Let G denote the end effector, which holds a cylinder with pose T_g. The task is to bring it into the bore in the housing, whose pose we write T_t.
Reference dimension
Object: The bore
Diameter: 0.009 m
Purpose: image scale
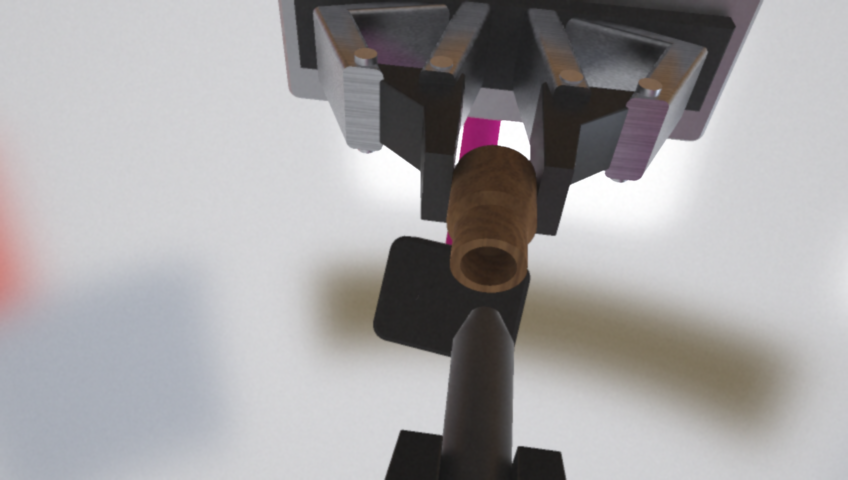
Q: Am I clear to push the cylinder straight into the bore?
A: Yes. It's lined up and straight, so guide it straight in.
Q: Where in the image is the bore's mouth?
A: (488, 266)
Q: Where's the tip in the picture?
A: (485, 316)
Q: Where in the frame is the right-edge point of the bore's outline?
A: (517, 268)
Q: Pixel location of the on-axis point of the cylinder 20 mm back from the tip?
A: (476, 443)
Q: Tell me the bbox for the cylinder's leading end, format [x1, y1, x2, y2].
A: [470, 306, 500, 325]
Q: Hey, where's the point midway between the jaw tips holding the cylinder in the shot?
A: (473, 471)
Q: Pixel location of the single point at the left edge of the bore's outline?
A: (460, 264)
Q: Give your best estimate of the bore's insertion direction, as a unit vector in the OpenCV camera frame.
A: [0.12, -0.69, 0.71]
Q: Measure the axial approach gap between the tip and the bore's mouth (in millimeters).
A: 10 mm
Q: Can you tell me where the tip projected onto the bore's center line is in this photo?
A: (485, 316)
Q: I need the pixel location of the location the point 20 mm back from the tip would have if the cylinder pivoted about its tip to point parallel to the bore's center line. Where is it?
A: (476, 443)
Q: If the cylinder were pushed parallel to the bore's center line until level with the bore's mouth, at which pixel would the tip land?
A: (488, 266)
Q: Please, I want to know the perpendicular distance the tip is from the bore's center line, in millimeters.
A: 0 mm
